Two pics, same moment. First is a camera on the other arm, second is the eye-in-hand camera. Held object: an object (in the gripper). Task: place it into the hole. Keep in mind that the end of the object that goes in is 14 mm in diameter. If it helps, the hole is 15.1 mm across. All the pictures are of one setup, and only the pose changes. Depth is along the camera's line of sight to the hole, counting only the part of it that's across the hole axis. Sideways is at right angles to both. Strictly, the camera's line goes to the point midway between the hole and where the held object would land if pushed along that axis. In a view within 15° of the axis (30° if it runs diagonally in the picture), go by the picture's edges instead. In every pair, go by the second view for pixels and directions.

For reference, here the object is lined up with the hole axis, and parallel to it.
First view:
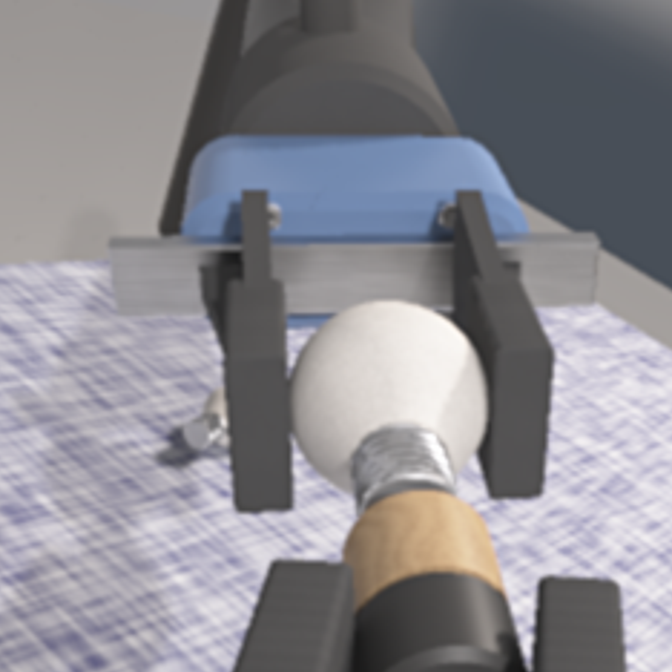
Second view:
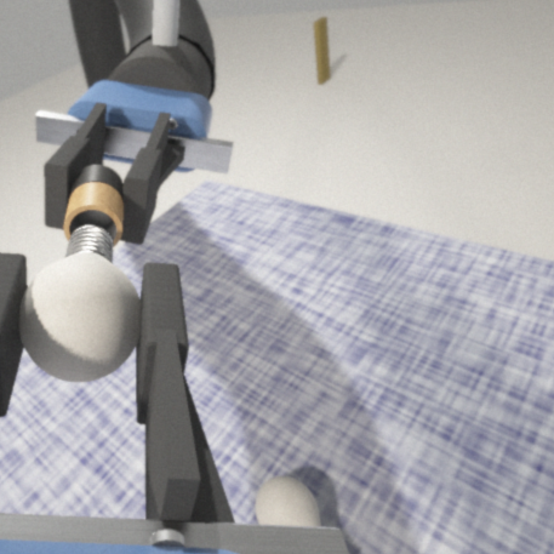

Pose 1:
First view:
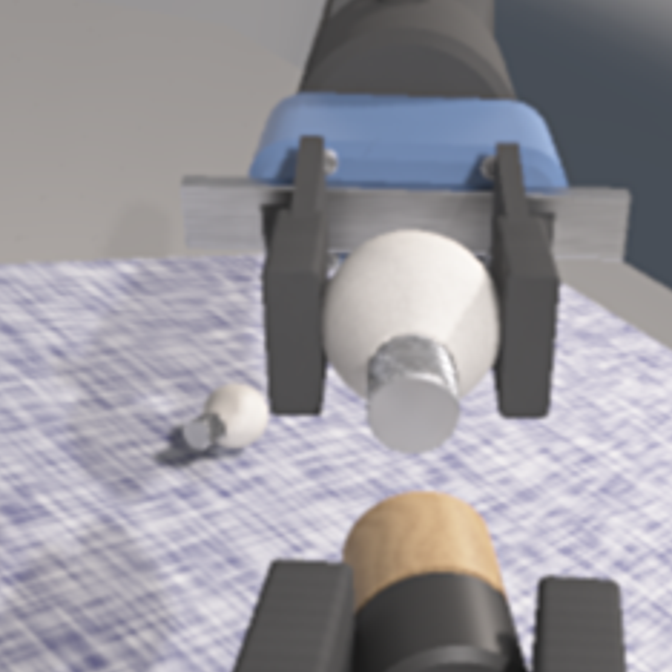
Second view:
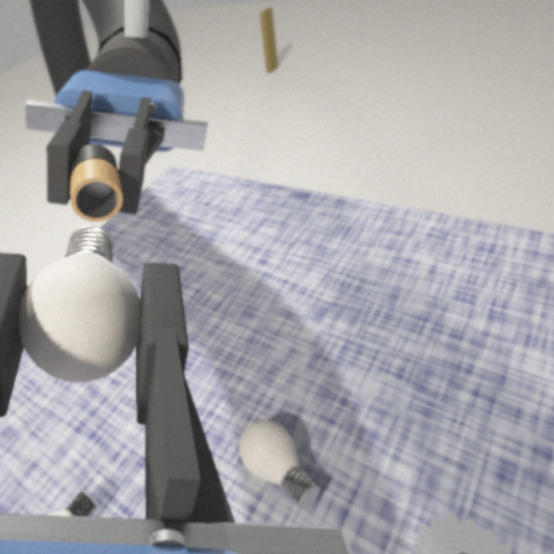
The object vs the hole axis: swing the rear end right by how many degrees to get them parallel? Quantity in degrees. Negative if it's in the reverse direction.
6

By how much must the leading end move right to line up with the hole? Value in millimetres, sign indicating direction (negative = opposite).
2.6

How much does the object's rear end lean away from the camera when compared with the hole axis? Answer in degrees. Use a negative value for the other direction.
-1

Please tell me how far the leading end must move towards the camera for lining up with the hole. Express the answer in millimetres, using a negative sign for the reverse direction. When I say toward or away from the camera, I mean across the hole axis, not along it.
-2.6

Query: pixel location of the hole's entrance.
[96, 200]

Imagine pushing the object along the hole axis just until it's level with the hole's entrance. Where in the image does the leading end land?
[89, 194]

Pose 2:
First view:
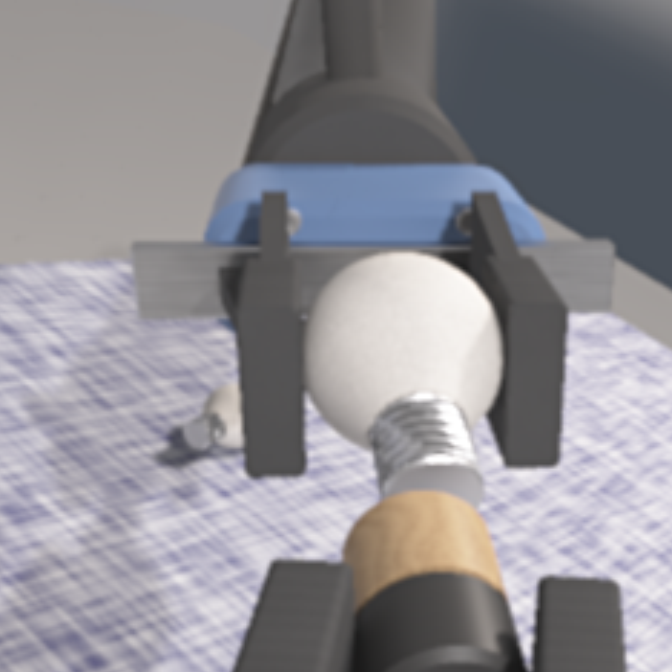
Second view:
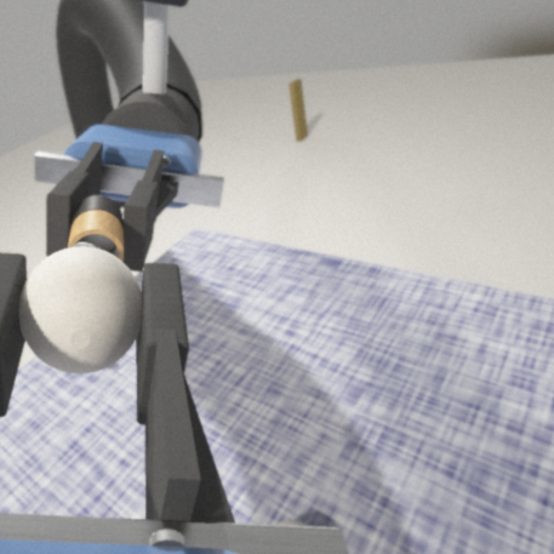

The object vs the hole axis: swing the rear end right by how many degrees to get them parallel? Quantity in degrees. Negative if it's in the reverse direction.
-1

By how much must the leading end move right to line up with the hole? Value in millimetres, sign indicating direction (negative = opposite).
3.3

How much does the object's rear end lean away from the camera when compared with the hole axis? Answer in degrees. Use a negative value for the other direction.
-10

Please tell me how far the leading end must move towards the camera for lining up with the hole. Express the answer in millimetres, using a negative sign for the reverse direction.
-1.9

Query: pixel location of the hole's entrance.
[95, 254]

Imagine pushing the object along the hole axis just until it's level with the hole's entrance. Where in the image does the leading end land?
[85, 248]

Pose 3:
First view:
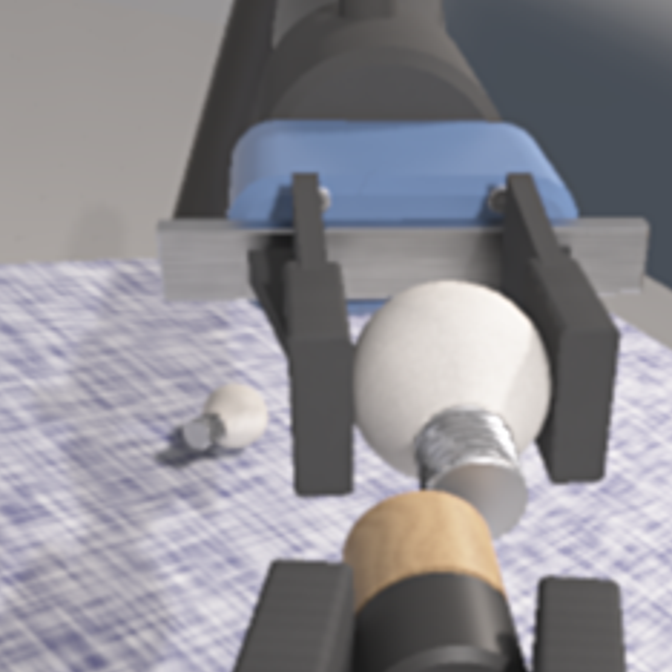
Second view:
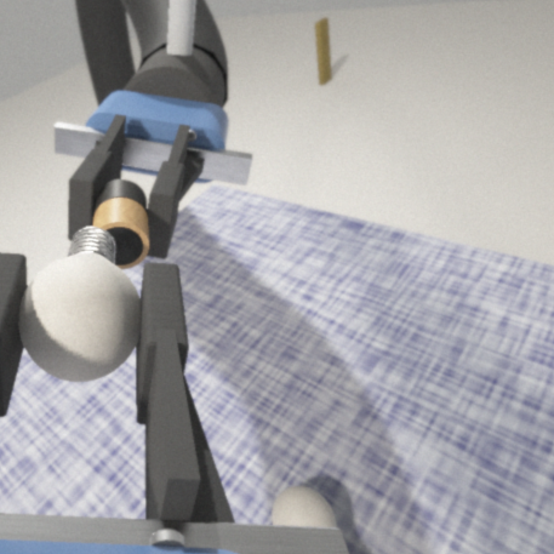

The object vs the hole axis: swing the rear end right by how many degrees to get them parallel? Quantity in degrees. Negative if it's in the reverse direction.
1

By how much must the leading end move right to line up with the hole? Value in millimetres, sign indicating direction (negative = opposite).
8.2

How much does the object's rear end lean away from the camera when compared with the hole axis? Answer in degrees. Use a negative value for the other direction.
-1

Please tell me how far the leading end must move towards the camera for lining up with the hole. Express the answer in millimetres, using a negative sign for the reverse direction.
-3.3

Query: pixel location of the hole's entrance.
[119, 246]

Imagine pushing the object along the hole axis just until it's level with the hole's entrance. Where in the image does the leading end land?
[94, 235]

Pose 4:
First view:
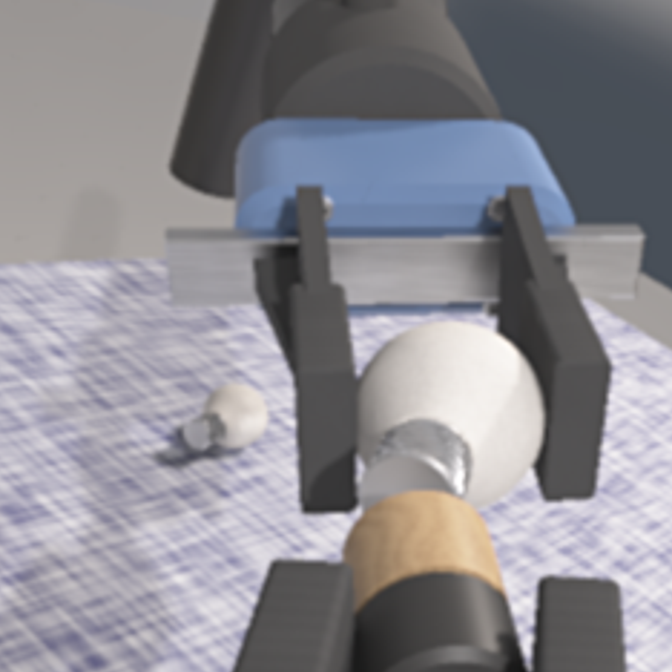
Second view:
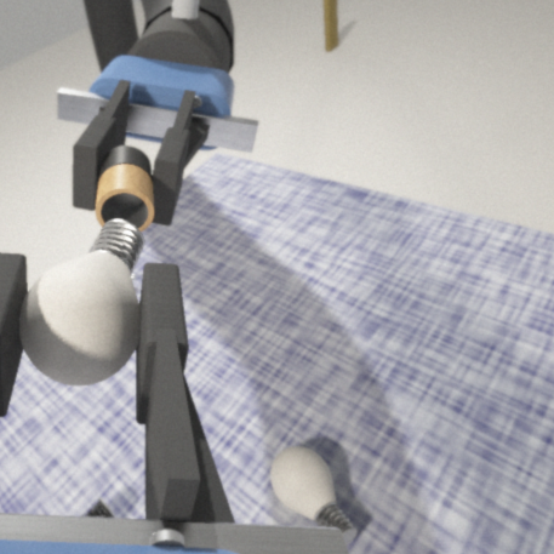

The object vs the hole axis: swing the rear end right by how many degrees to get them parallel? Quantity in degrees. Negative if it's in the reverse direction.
18

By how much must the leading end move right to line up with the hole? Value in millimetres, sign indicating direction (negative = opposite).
0.0

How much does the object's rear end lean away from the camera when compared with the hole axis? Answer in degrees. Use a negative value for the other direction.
8

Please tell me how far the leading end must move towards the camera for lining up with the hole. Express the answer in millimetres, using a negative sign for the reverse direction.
0.0

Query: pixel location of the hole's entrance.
[124, 213]

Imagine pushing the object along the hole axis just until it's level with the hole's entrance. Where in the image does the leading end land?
[124, 213]

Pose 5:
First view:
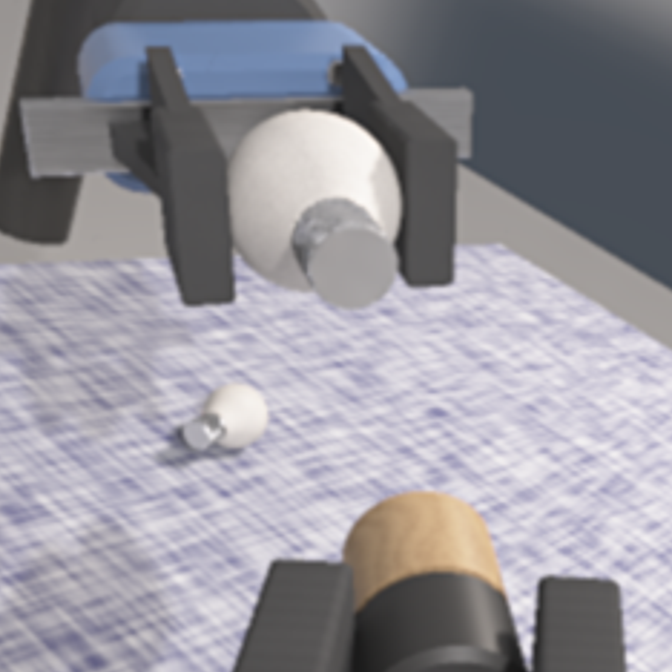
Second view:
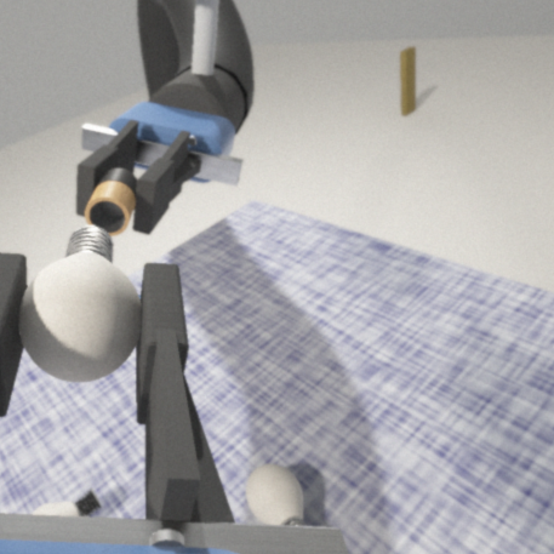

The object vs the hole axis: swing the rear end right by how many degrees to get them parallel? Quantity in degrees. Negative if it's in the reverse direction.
-9

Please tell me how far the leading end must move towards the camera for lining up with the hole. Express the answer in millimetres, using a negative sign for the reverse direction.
-18.6

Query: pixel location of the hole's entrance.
[107, 217]

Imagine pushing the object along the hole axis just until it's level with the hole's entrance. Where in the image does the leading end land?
[120, 178]
